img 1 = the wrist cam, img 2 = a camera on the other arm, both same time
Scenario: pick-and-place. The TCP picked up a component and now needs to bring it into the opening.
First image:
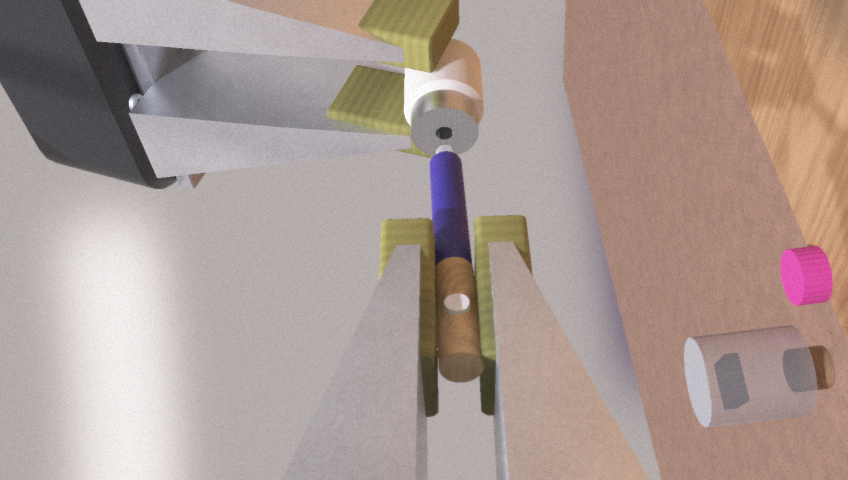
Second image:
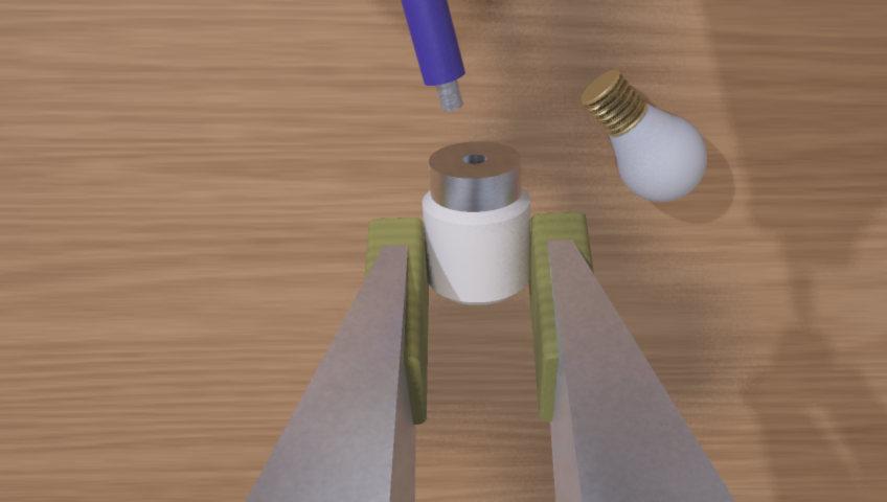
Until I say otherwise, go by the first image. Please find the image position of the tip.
(444, 151)

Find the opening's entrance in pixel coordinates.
(444, 133)

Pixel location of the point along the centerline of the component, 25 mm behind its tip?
(450, 222)

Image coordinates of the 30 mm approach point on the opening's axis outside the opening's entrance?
(447, 236)

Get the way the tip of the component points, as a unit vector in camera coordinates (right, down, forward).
[-0.02, -0.63, 0.78]

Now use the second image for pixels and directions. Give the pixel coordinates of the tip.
(452, 107)

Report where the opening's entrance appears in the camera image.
(474, 159)

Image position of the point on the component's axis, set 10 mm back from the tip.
(436, 47)

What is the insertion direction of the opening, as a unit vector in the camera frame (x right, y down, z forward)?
[0.05, 0.87, 0.49]

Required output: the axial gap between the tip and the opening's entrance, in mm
9

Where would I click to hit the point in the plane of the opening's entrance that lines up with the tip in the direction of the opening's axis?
(454, 159)

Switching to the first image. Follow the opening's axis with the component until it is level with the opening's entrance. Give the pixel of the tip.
(443, 122)

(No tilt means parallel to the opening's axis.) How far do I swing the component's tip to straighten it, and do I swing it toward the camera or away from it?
12°, toward the camera

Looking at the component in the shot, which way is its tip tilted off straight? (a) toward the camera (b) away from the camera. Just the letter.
b

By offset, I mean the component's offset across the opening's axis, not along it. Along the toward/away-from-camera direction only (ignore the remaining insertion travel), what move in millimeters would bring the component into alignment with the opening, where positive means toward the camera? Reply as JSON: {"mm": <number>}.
{"mm": -3}

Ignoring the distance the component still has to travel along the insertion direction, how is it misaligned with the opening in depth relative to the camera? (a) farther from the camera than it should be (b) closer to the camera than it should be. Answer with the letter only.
b
